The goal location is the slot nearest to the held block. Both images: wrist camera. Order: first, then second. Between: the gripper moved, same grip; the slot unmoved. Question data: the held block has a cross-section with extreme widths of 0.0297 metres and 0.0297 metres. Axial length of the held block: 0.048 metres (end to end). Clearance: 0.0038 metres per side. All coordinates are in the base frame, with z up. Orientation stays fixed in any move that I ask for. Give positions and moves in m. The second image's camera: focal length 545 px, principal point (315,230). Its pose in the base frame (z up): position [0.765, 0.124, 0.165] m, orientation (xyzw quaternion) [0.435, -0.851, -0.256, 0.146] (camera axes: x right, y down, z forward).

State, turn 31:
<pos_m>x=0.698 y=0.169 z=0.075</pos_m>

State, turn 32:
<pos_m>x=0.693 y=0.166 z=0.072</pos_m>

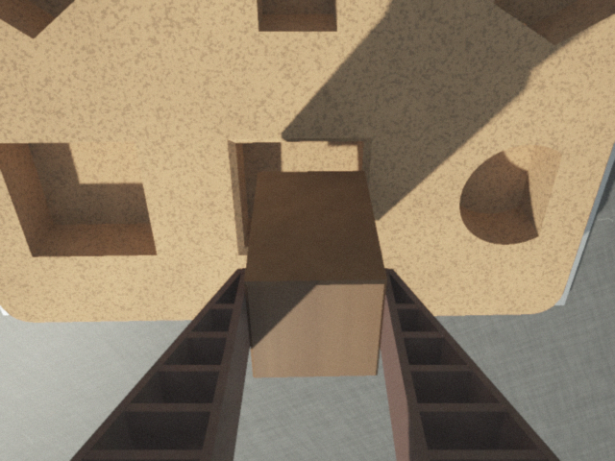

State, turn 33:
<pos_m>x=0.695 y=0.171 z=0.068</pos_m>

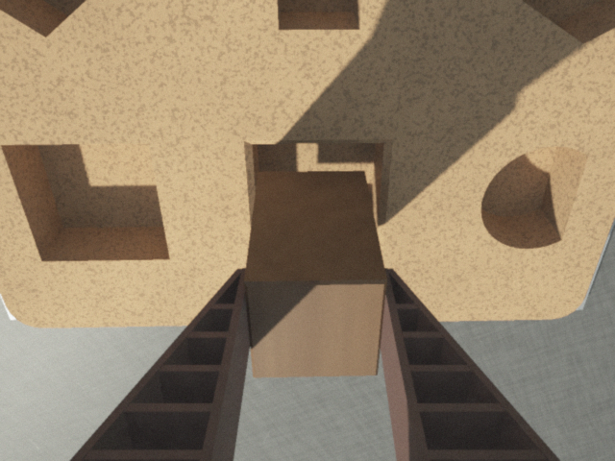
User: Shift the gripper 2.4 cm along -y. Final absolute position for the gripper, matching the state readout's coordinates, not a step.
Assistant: x=0.695 y=0.147 z=0.068
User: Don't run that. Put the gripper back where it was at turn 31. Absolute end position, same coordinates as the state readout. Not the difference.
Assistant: x=0.698 y=0.169 z=0.075
